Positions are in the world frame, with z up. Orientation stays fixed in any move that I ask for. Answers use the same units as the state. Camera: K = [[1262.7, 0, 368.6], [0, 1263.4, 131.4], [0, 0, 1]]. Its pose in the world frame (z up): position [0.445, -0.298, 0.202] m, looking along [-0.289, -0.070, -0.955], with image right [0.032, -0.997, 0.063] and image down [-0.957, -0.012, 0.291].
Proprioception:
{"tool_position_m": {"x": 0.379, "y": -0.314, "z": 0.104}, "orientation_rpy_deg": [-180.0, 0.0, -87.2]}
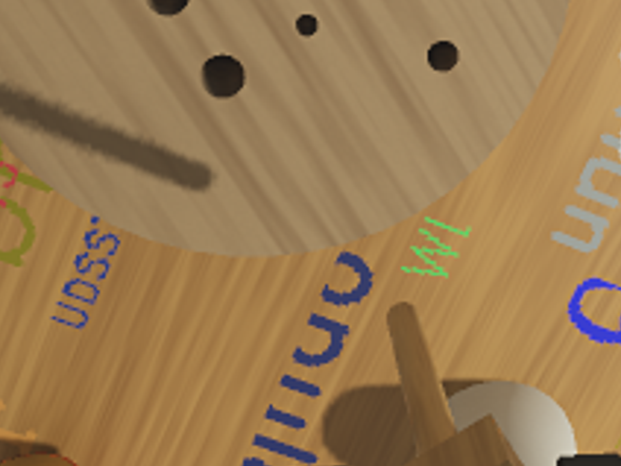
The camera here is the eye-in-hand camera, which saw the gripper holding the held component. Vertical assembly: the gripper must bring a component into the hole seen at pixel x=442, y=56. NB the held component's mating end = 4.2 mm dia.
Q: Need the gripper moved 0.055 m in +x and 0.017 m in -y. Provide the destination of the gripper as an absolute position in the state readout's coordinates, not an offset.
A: {"x": 0.434, "y": -0.331, "z": 0.104}
